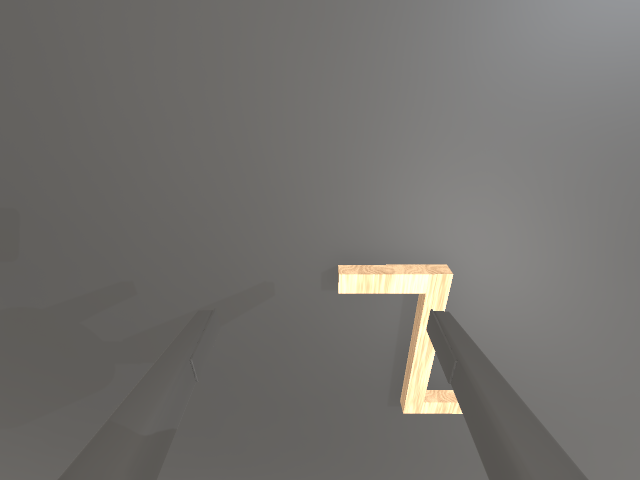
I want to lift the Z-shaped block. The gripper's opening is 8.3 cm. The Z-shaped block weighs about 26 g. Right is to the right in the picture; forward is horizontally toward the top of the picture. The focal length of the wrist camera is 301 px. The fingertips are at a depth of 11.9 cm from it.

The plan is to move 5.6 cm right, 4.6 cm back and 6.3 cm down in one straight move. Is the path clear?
Yes.

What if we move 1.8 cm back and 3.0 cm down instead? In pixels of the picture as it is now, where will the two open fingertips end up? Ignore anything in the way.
(241, 305) and (404, 305)

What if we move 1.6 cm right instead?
(257, 318) and (467, 319)
